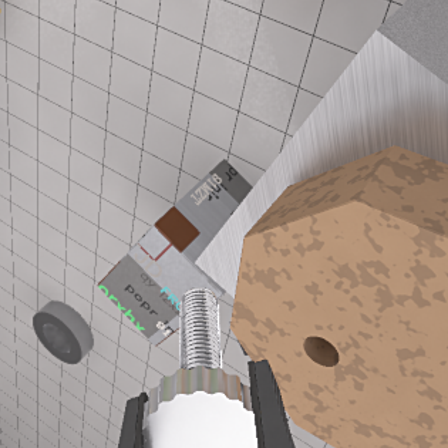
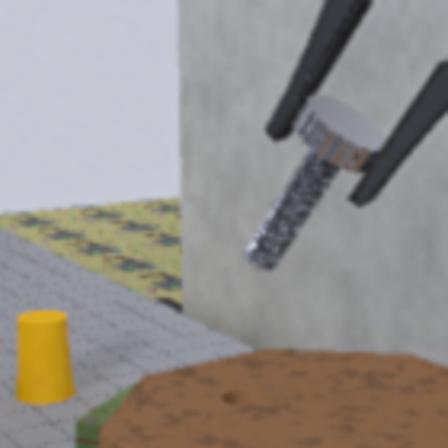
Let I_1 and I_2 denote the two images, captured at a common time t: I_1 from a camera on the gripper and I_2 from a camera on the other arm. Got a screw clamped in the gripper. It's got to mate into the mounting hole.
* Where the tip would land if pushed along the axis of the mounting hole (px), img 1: x=245, y=247
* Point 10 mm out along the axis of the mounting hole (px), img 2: x=244, y=348
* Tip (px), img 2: x=258, y=260

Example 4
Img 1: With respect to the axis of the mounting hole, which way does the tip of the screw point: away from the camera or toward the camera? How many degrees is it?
Away, 23 degrees

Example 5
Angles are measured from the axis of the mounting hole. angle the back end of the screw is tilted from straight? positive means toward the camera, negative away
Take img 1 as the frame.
+23°
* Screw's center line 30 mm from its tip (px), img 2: x=329, y=150
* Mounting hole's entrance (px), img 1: x=321, y=351

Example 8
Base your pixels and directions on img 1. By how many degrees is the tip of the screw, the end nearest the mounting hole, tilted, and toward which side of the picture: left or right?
25° to the left

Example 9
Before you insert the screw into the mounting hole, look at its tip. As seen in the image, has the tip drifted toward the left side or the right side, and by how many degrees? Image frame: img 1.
The left side, 25 degrees
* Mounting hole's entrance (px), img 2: x=245, y=397
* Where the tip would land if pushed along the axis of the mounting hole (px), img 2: x=259, y=351
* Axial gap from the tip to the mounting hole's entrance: 20 mm

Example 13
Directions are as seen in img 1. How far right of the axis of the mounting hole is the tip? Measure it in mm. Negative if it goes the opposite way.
-28

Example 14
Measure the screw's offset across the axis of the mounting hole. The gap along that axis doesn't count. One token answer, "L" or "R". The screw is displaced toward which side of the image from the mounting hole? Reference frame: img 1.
L
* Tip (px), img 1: x=199, y=301
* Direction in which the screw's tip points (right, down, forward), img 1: [0.01, -0.38, 0.93]

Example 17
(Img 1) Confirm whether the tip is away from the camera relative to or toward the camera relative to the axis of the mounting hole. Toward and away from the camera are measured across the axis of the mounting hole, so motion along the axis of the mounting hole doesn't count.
Toward

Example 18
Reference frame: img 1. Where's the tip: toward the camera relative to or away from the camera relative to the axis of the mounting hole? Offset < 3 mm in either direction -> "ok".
Toward
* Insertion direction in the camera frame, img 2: [-0.01, 0.97, 0.24]
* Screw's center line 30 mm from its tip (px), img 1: x=201, y=405
